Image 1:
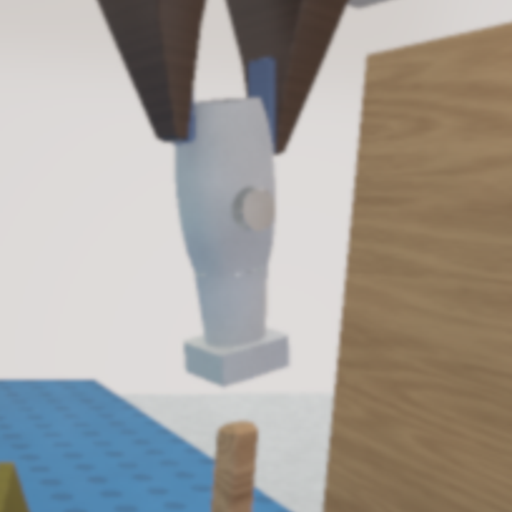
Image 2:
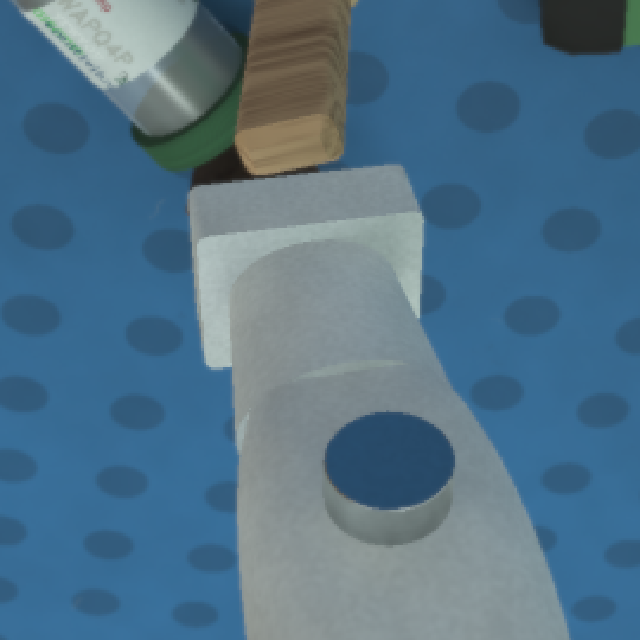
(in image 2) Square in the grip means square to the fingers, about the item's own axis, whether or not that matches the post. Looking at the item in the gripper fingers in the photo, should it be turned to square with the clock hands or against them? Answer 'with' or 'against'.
against
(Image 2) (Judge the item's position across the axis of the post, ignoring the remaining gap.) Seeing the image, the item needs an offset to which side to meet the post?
The left
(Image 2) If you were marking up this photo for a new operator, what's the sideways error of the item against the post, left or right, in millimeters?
Right, 2 mm
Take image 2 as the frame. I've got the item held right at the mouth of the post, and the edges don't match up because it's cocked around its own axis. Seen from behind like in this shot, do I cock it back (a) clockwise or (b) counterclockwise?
b
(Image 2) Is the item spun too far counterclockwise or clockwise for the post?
Clockwise
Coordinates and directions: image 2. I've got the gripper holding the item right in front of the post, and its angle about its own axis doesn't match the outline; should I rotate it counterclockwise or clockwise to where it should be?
Rotate it 18° counterclockwise.
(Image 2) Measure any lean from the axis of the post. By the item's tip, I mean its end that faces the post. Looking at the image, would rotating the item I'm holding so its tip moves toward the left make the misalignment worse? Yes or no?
Yes
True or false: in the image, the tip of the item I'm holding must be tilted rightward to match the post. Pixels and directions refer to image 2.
True
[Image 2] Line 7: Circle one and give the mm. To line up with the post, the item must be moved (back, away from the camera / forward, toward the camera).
Back, away from the camera, 1 mm
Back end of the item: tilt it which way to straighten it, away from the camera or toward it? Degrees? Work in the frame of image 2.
Away from the camera, 5°
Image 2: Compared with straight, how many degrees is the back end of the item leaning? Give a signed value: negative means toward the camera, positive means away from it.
-5°
